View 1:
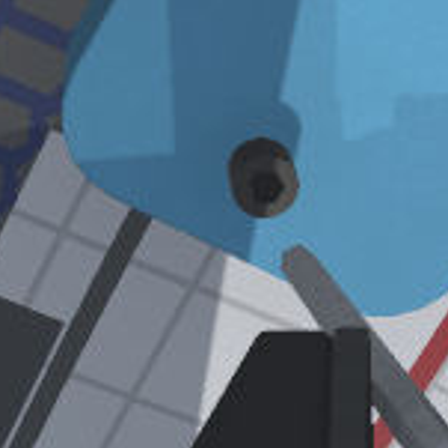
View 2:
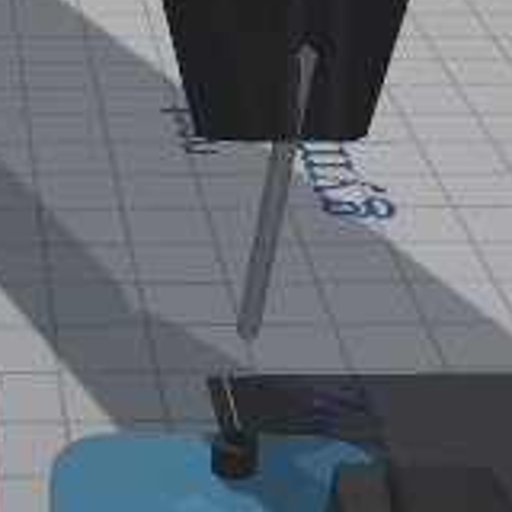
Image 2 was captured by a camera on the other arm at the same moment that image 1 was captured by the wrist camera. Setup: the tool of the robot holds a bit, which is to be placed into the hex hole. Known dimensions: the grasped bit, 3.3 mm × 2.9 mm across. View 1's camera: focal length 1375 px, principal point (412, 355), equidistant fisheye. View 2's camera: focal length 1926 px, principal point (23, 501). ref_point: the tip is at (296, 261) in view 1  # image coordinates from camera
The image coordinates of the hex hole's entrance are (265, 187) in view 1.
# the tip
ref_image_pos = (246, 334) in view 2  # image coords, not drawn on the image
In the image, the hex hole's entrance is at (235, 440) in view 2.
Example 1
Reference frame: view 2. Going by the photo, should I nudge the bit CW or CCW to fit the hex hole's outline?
Nudge it 22° CW.
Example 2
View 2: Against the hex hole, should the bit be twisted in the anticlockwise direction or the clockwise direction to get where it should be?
clockwise
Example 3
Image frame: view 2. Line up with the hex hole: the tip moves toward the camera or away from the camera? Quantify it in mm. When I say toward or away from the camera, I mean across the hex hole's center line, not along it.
Away, 1.3 mm
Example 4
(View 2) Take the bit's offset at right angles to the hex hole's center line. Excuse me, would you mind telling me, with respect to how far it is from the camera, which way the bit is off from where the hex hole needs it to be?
Too near the camera
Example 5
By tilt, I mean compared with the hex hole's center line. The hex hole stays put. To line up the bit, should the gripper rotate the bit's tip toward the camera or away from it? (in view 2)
Rotate the tip 11° toward the camera.
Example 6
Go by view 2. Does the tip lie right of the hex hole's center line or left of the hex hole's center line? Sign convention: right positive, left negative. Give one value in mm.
0.3
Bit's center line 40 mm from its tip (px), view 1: (418, 426)
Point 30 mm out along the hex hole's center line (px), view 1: (307, 336)
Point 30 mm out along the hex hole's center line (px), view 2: (251, 258)
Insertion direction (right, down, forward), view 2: [-0.01, 0.84, 0.54]
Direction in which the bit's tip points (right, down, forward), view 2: [-0.07, 0.71, 0.70]
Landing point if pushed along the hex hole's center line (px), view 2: (237, 444)
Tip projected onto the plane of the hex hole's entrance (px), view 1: (271, 176)
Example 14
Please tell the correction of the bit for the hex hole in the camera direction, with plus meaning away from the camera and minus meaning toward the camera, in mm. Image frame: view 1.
+1.0 mm
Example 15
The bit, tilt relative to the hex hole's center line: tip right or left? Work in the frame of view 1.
Left
